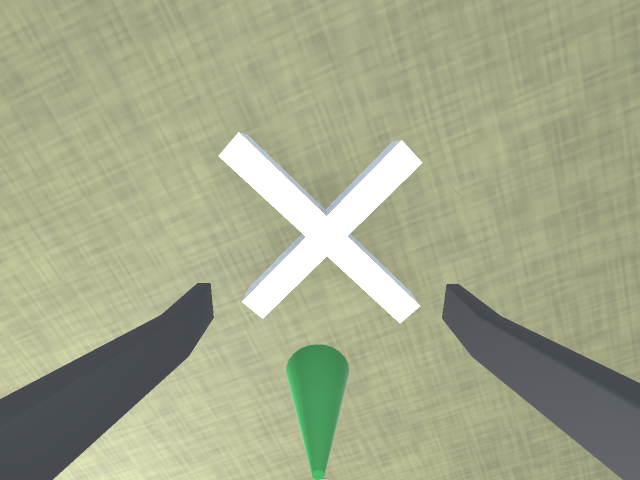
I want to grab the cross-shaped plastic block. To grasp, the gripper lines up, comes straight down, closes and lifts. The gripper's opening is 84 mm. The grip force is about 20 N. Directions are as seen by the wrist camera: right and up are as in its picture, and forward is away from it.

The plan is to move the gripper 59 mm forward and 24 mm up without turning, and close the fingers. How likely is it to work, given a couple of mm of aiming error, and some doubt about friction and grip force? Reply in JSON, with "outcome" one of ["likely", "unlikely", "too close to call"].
{"outcome": "too close to call"}
